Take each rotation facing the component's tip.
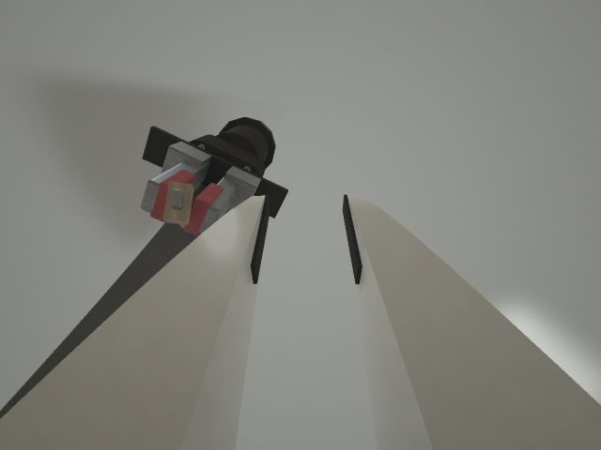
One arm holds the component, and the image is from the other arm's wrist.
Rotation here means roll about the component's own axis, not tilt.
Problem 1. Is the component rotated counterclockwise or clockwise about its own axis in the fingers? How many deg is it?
18° counterclockwise
